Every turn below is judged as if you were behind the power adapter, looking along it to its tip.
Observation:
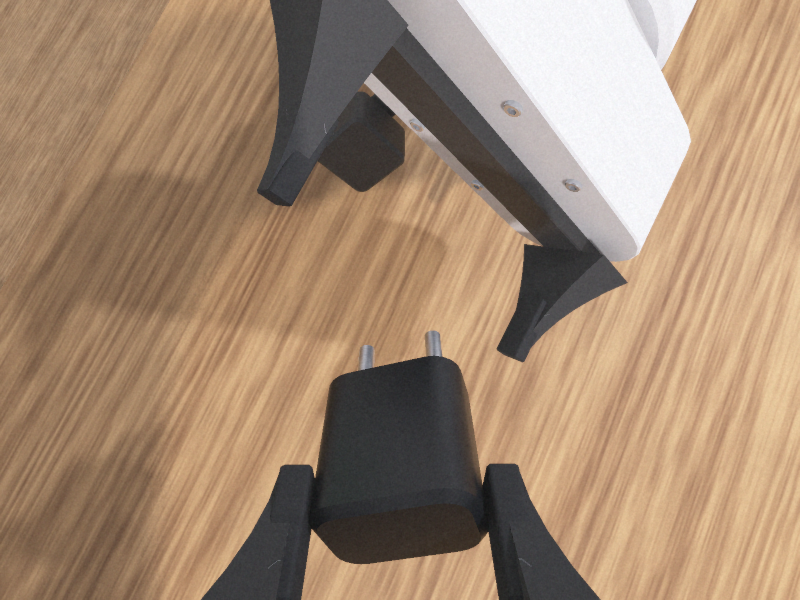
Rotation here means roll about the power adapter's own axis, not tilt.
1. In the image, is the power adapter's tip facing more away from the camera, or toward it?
Away

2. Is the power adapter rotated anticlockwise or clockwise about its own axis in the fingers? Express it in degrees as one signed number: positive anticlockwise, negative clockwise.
16
